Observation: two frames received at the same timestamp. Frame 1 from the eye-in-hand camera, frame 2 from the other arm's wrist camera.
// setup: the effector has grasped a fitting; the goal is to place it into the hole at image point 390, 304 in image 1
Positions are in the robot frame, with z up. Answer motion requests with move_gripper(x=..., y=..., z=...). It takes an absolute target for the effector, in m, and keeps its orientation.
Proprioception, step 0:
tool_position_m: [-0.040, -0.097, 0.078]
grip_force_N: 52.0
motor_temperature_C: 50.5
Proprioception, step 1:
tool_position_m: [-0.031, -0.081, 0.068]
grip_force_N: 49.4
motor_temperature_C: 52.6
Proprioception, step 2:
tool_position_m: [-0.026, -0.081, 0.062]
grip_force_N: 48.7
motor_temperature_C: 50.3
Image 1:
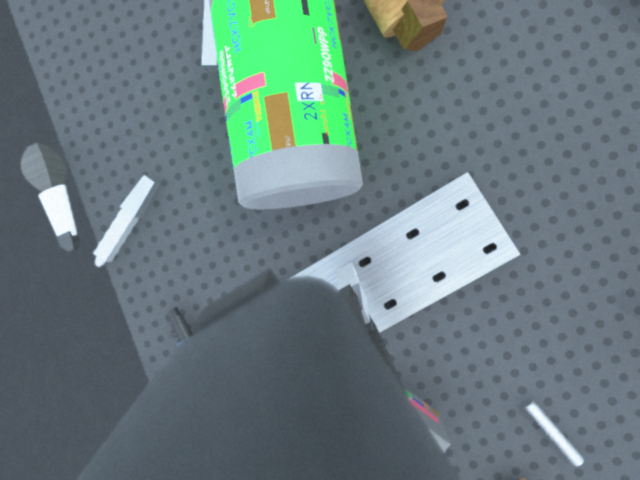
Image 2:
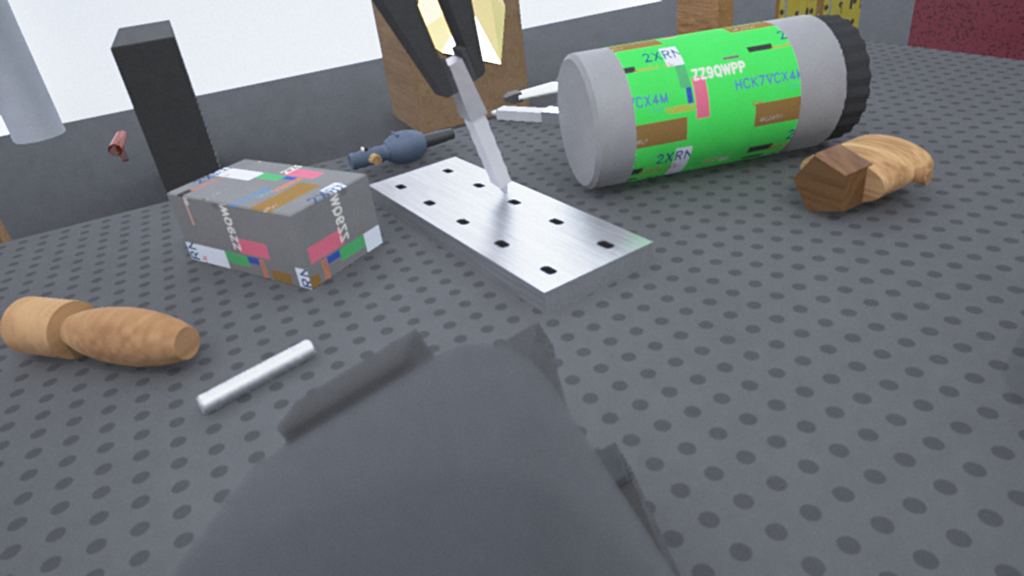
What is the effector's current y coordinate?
-0.081 m

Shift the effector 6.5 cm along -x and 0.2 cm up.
move_gripper(x=-0.091, y=-0.081, z=0.064)
